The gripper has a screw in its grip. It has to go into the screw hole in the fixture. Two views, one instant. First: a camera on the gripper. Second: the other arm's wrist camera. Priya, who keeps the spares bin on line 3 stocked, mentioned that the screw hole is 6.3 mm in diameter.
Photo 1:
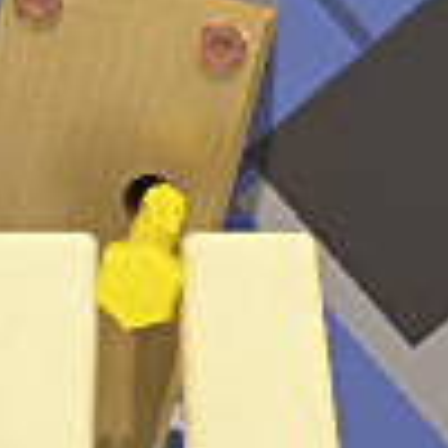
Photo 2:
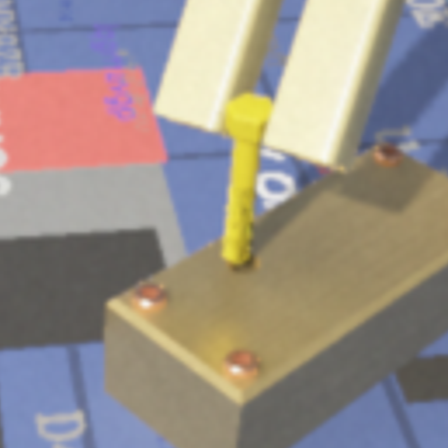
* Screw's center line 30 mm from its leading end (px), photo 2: x=251, y=115
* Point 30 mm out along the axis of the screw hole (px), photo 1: x=122, y=277
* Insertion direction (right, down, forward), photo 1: [0.10, -0.05, 0.99]
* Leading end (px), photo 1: x=163, y=205
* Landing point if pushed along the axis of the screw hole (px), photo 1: x=163, y=203

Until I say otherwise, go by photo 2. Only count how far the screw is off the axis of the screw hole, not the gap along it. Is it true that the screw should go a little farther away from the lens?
No

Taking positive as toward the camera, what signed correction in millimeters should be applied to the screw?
+1 mm
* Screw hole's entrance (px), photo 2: x=243, y=262
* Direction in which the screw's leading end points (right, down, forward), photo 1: [0.10, -0.05, 0.99]
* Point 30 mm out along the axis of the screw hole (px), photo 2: x=259, y=125

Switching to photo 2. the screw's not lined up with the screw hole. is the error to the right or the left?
to the left
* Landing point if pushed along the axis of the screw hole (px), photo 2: x=235, y=258
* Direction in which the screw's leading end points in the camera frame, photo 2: [-0.05, 0.73, 0.68]
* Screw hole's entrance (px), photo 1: x=149, y=201
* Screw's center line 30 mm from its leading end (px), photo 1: x=138, y=284
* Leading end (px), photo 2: x=236, y=254

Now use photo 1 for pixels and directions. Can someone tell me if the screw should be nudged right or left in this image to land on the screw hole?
It should be nudged left.

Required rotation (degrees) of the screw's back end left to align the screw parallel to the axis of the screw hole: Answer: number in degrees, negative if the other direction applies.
0.0

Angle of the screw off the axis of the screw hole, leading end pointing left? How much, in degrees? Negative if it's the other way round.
0.0
